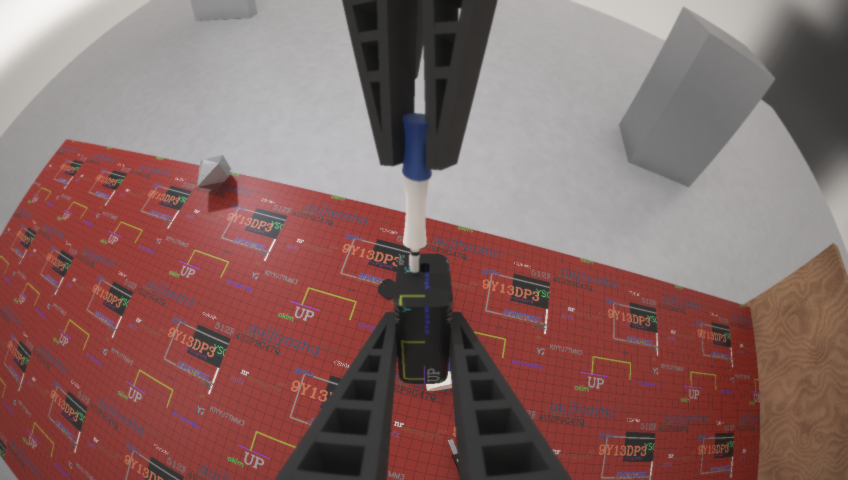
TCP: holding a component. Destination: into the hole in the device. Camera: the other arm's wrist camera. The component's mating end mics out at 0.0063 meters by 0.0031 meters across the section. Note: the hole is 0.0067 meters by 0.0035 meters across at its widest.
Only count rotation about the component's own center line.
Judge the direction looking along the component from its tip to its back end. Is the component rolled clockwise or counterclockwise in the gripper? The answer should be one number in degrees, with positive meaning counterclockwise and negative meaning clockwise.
-32
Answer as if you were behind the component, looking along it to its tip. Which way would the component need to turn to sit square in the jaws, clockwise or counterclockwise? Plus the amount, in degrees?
32 deg clockwise
